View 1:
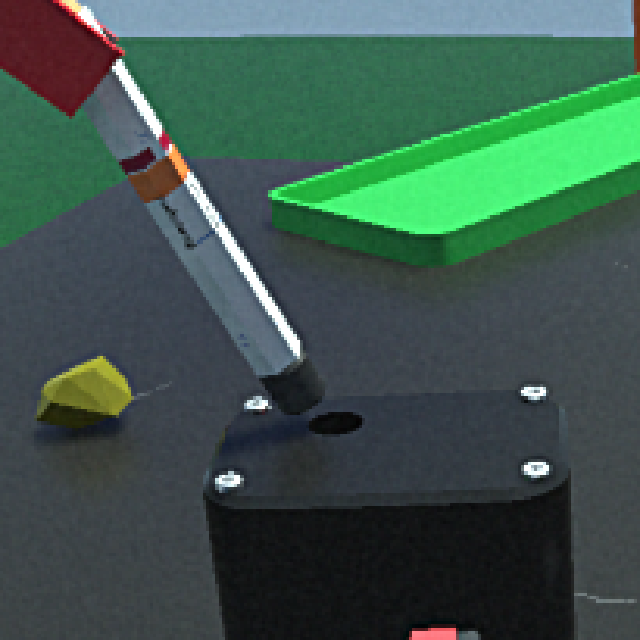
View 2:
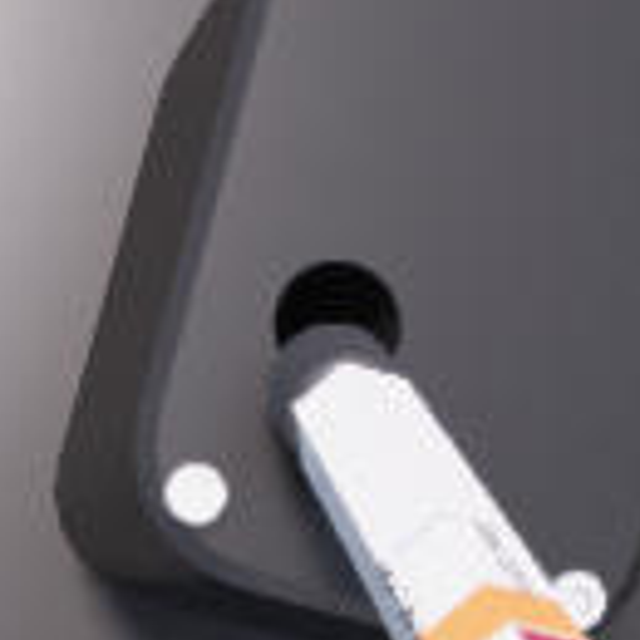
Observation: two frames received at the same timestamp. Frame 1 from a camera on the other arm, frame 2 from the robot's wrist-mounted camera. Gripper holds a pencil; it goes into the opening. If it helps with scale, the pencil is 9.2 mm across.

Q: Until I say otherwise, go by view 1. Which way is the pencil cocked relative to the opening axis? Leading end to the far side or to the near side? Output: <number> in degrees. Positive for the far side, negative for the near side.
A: +4
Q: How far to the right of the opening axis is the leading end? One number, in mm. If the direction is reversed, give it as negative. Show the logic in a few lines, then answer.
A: Leading end at (306,401), opening at (335,423)
Gap along the axis ≈ 4.1 mm
Pushed straight in, it lands at (308,423)
Its miss has a component of 26.9 px left
Scale that way ≈ 5.77 px/mm
Offset = 26.9 / 5.77 = 4.7 mm
Answer: -4.7
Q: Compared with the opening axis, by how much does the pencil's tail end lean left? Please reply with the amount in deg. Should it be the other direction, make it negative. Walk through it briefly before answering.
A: Leading end at (306,401)
50 mm back along its center line: (152,164)
If it were straight, that would be at (276,120)
The difference has a component of 127.2 px left
At about 6.15 px/mm, that's 127.2 / 6.15 = 20.7 mm
Its tail end leans asin(20.7 / 50) = 24° that way, so its leading end points right
Answer: +24
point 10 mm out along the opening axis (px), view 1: (330,370)
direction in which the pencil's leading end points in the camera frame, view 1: [0.48, 0.80, 0.36]
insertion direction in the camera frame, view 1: [0.08, 0.95, 0.31]
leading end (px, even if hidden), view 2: (327,380)
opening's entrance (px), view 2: (337,325)
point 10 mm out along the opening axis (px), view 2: (367,307)
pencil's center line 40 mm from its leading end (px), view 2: (469,612)
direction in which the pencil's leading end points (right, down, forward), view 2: [-0.02, -0.26, 0.96]
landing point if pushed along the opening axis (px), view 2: (316,386)
